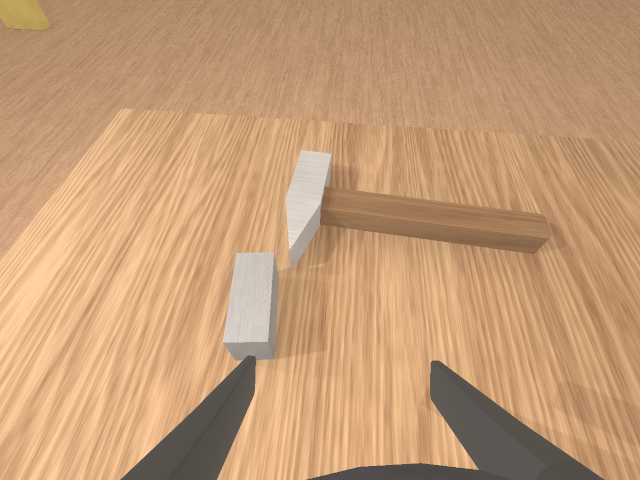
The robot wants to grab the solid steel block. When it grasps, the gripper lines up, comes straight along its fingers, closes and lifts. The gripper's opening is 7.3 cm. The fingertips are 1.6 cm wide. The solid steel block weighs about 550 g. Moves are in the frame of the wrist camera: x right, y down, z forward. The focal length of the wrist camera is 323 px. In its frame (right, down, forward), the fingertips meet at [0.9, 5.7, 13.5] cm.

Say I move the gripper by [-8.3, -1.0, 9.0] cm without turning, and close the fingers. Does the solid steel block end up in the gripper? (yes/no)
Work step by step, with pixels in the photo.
Open fingertips: [162, 306] and [267, 309]
Their height above the table: 2.6 cm
Way in: a finger hits the solid steel block at [261, 325].
Answer: no

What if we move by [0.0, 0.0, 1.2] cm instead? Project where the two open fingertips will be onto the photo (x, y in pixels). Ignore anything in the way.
[260, 363] and [421, 367]

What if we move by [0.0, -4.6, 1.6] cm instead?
[262, 261] and [418, 265]
